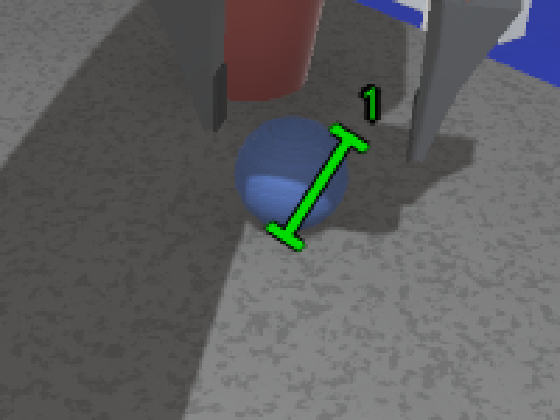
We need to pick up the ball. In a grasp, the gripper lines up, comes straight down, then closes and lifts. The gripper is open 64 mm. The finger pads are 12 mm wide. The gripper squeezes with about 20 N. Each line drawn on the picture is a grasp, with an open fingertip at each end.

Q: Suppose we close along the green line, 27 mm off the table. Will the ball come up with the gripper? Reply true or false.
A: false
